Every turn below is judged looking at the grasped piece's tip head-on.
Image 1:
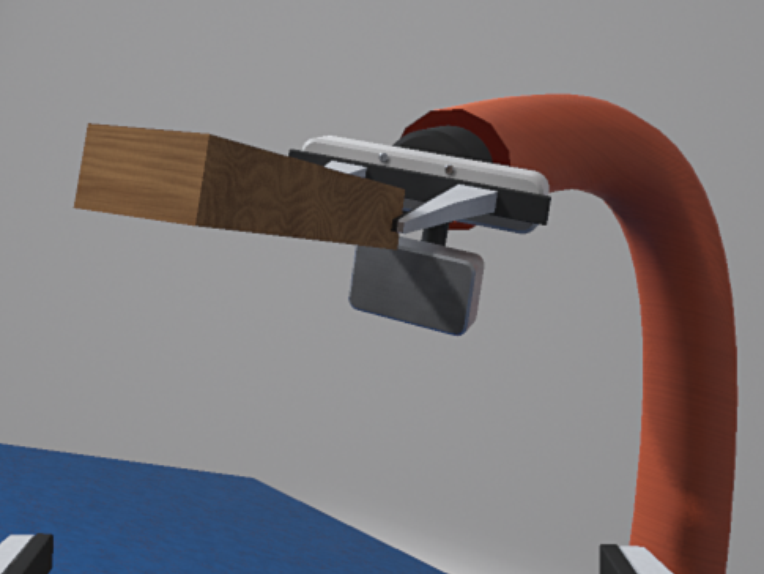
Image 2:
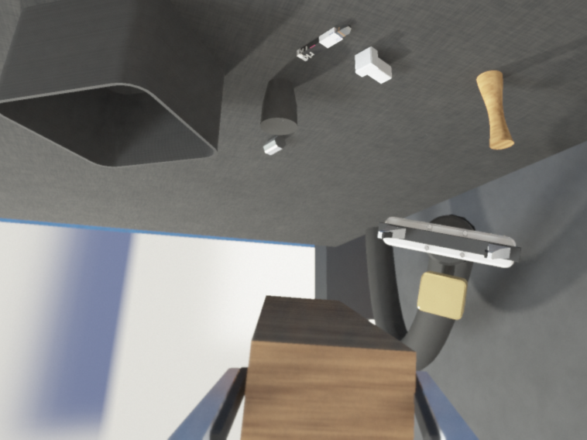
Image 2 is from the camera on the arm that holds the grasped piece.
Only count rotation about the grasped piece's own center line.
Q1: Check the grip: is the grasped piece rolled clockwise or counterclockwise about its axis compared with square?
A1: Counterclockwise
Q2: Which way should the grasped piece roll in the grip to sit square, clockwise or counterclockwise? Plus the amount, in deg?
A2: Clockwise, 4°
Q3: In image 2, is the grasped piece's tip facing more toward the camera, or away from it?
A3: Away
